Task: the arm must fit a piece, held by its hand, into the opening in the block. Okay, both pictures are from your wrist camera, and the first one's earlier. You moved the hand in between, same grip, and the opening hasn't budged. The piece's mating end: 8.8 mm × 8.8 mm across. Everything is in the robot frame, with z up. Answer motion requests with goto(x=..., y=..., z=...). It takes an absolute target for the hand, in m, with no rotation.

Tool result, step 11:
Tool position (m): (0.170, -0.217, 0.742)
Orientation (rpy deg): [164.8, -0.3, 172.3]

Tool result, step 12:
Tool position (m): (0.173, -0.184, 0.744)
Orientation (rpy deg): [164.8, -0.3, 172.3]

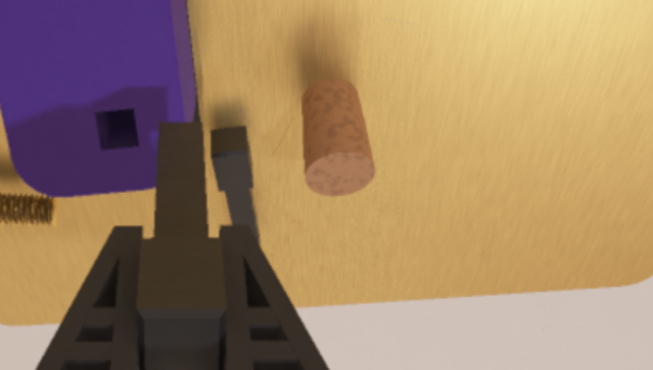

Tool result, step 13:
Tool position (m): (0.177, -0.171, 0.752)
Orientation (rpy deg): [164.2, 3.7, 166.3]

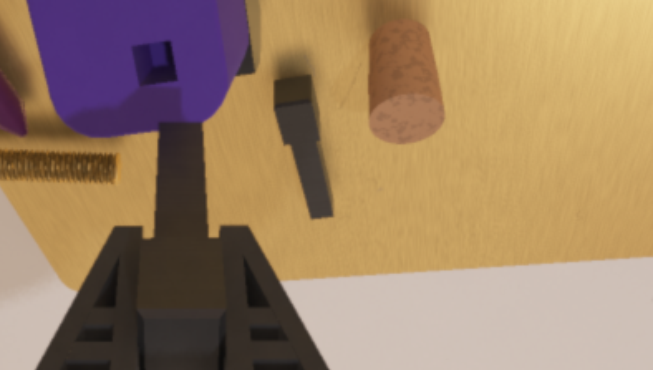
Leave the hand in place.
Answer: goto(x=0.177, y=-0.171, z=0.752)

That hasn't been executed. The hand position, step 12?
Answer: (0.173, -0.184, 0.744)
